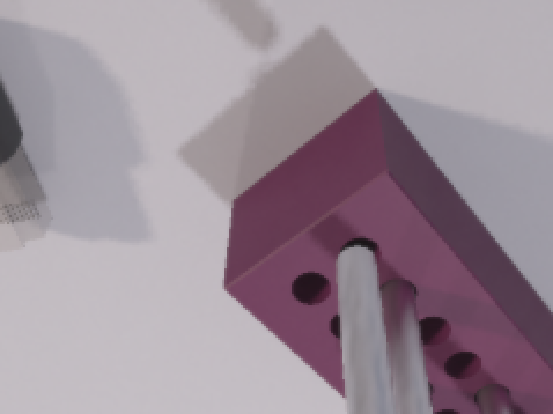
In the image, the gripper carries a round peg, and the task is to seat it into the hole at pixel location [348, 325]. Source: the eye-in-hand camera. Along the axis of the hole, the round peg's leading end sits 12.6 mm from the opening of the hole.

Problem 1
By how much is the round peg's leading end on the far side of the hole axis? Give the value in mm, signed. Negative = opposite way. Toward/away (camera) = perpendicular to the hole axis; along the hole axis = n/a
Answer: -20.9
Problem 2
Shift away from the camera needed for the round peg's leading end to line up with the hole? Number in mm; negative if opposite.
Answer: 20.9
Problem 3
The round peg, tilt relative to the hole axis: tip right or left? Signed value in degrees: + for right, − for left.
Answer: -1
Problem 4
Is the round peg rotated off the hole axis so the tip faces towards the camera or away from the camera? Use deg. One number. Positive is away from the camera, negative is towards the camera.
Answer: 0
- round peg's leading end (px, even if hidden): (355, 261)
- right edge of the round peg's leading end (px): (371, 259)
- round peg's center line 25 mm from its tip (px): (368, 389)
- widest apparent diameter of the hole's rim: 39 px
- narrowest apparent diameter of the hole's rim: 30 px
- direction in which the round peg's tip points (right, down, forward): [0.00, -0.71, 0.71]
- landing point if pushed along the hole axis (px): (351, 210)
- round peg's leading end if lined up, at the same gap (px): (351, 378)
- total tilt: 1 degree
